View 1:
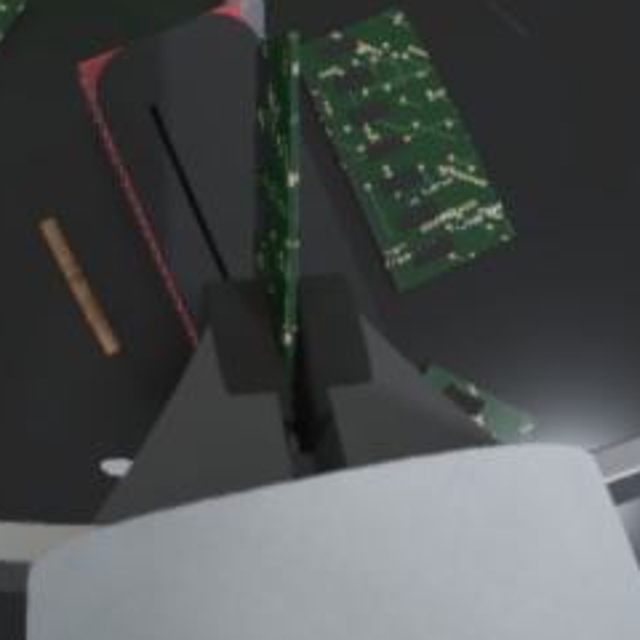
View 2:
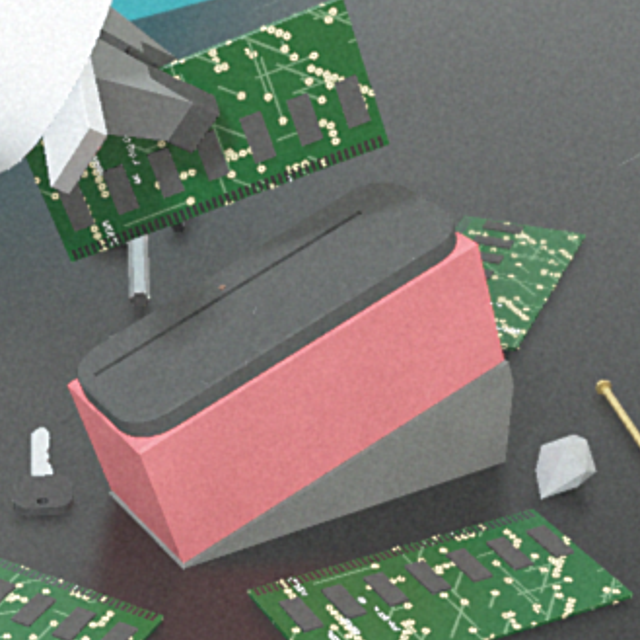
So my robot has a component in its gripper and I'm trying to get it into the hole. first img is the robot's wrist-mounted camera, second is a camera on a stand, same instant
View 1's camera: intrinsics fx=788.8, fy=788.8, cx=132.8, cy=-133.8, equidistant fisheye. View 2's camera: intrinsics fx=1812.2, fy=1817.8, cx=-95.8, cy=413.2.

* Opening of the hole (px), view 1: (227, 280)
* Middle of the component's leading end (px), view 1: (256, 273)
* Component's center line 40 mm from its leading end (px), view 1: (282, 326)
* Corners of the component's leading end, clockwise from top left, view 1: (255, 60), (262, 60), (252, 462), (245, 463)
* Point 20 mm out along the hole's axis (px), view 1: (242, 296)
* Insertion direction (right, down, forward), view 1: [-0.06, 0.32, 0.95]
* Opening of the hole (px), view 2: (228, 292)
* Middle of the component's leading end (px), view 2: (226, 204)
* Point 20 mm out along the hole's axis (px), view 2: (211, 241)
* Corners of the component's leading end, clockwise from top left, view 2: (79, 257), (380, 145), (381, 147), (79, 260)
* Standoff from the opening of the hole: 31 mm
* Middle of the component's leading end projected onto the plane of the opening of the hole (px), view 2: (253, 286)
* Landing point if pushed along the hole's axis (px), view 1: (230, 251)
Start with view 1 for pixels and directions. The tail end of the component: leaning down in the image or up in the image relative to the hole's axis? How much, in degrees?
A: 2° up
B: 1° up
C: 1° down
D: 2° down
D
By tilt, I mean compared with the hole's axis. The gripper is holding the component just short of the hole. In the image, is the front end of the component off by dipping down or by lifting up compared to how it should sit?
up
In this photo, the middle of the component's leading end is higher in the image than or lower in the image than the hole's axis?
Higher
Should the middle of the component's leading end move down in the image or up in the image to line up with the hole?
Down
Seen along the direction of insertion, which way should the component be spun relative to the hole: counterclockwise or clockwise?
It should be spun counterclockwise.
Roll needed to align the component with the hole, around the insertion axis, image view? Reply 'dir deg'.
ccw 23
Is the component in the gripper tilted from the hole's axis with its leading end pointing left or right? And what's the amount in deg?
Right, 6°
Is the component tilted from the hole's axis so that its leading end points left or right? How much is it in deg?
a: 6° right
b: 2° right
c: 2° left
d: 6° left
a
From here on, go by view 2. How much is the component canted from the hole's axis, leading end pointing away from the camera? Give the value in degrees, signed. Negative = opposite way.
-6
